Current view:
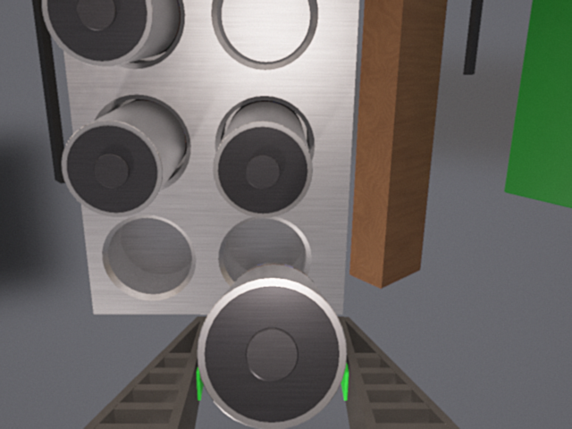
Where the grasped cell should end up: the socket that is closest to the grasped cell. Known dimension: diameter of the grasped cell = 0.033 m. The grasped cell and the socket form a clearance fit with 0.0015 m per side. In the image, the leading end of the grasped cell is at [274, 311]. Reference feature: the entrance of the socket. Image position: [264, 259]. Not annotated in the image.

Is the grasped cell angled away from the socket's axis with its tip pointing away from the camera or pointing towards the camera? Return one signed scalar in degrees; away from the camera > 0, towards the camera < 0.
21

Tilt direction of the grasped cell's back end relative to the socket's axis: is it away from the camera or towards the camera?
towards

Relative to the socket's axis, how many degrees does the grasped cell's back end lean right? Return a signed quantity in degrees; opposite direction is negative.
-1

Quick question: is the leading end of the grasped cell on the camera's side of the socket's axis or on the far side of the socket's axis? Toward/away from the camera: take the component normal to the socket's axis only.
camera's side

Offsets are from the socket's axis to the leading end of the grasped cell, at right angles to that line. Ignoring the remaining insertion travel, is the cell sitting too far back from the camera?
No.

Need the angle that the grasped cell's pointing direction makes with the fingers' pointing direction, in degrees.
21

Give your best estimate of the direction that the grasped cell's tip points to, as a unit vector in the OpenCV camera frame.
[-0.01, 0.05, 1.00]

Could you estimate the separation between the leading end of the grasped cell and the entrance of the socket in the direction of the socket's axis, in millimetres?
52

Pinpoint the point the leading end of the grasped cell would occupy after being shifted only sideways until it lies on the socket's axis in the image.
[262, 323]

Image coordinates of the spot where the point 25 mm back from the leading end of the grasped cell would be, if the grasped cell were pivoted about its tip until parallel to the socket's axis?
[274, 355]

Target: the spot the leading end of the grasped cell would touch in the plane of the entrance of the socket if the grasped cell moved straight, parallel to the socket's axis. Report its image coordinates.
[274, 249]
